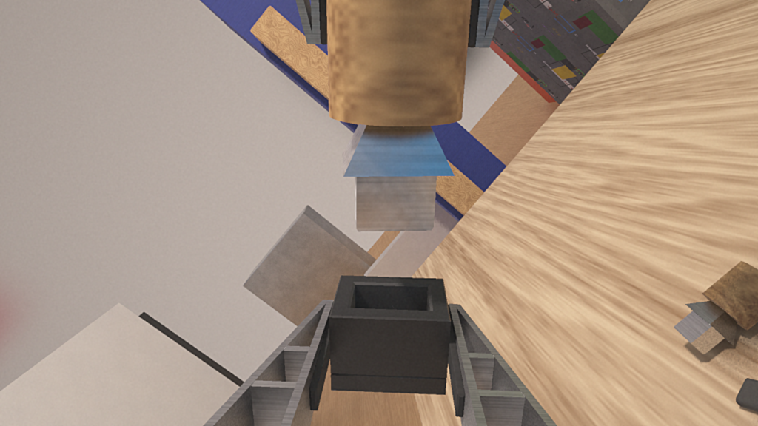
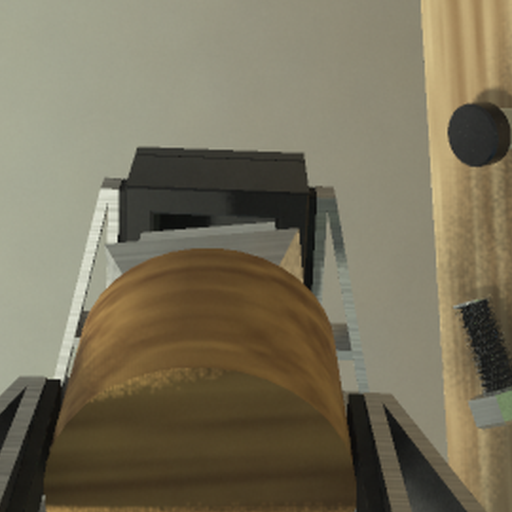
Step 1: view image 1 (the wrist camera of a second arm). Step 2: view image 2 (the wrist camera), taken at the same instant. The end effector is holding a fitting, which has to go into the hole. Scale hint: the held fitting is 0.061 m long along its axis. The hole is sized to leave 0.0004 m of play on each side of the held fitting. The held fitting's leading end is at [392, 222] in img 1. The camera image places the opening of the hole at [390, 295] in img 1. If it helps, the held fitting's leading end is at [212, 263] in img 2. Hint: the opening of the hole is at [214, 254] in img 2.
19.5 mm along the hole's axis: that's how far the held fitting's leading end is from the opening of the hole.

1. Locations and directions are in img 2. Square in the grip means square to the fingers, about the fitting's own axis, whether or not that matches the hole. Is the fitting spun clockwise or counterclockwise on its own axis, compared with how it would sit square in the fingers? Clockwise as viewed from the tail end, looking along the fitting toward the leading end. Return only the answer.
counterclockwise
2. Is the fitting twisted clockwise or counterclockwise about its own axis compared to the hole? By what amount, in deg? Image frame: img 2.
7.5 degrees counterclockwise
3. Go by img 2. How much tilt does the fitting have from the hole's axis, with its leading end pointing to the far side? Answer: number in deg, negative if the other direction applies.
-1.6
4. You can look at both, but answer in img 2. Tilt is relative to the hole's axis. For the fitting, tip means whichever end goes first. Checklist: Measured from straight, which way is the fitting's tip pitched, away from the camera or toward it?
The tip is pitched 1.6° toward the camera.
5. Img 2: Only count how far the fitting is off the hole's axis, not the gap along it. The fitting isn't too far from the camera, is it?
No, it isn't.
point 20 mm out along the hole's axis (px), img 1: [392, 228]
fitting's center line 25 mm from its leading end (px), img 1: [395, 133]
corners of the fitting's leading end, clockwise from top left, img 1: [356, 215], [423, 214], [431, 230], [358, 231]
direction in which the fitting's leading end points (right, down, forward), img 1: [-0.02, 0.93, 0.36]
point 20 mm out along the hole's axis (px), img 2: [211, 302]
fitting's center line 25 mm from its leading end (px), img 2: [207, 338]
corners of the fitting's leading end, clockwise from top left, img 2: [145, 232], [271, 221], [278, 294], [154, 304]
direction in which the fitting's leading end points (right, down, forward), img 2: [0.07, -0.32, 0.94]
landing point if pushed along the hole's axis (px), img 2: [215, 220]
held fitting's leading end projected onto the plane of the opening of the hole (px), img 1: [391, 284]
